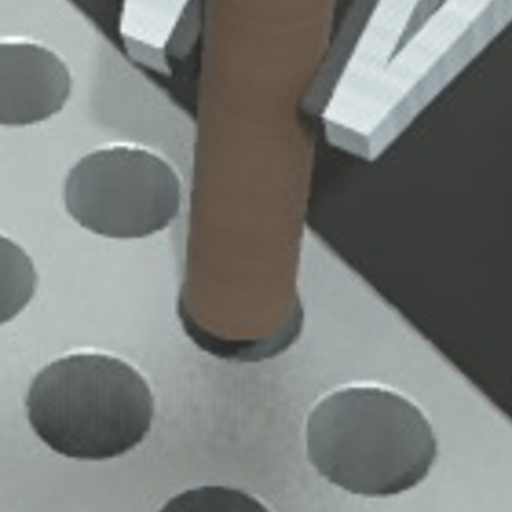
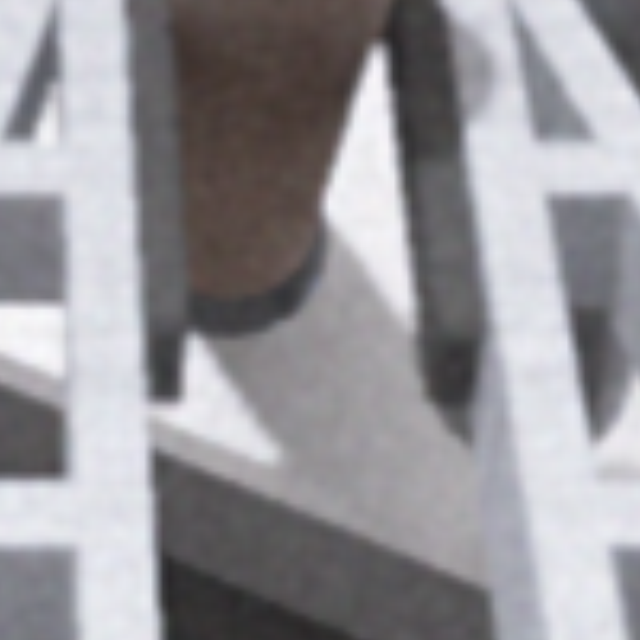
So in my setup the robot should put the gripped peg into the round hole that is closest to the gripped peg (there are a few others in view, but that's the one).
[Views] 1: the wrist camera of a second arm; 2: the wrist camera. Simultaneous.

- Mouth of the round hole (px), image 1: (241, 308)
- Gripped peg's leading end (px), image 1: (238, 295)
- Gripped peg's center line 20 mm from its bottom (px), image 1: (253, 155)
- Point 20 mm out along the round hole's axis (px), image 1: (256, 170)
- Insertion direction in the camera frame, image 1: [0.02, 0.68, 0.73]
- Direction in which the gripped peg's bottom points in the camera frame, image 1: [0.02, 0.68, 0.73]
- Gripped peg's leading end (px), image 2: (226, 206)
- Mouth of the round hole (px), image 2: (220, 231)
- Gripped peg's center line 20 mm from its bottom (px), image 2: (254, 86)
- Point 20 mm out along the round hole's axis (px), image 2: (247, 115)
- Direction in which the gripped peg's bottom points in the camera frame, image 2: [0.00, 0.45, 0.89]
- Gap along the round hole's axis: 3 mm
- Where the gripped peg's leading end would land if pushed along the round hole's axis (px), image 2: (222, 220)
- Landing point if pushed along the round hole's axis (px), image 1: (236, 312)
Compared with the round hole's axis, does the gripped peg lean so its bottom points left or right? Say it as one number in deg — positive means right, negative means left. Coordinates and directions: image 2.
0
